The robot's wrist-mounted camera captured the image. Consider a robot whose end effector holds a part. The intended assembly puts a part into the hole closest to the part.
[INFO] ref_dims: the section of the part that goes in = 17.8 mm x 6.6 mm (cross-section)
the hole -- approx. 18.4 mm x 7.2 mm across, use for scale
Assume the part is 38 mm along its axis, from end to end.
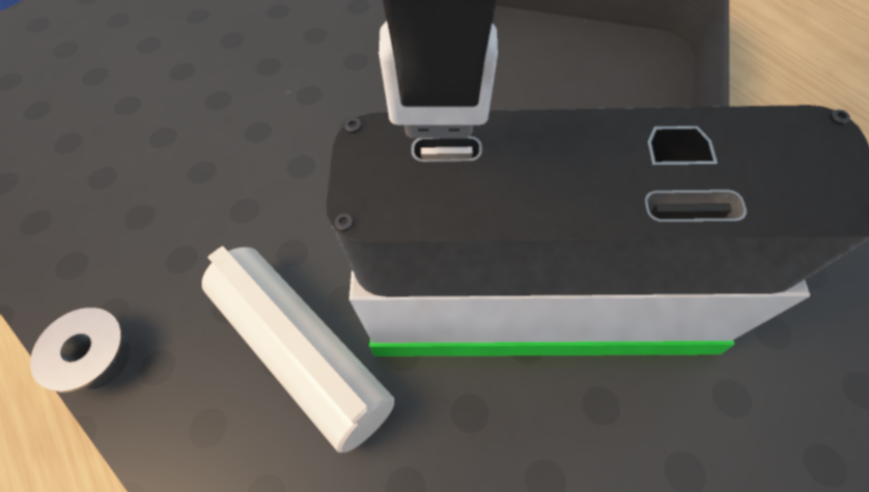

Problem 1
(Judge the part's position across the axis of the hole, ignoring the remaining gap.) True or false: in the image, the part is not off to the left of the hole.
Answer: False
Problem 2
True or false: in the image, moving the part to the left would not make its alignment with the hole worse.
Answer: False
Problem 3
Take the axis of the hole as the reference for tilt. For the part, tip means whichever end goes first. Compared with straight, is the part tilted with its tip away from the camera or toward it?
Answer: It's tilted with its tip away from the camera.
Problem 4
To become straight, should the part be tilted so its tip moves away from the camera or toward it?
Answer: It should be tilted so its tip moves toward the camera.
